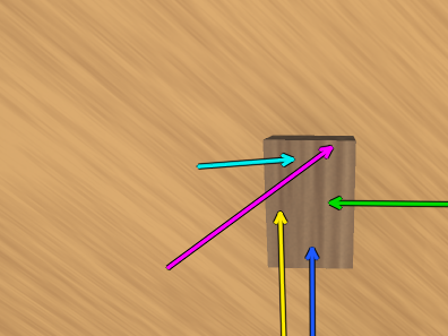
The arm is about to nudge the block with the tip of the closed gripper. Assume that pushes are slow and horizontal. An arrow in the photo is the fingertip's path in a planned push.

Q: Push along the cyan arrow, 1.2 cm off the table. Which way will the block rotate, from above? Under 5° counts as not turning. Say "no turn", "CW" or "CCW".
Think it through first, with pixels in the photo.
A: The push goes from (199, 166) to (292, 159).
In the photo, it goes mostly right.
The center of mass is at (311, 199).
The push's line passes above the center of mass.
Pushing right, above the center of mass, turns it clockwise.
Answer: CW
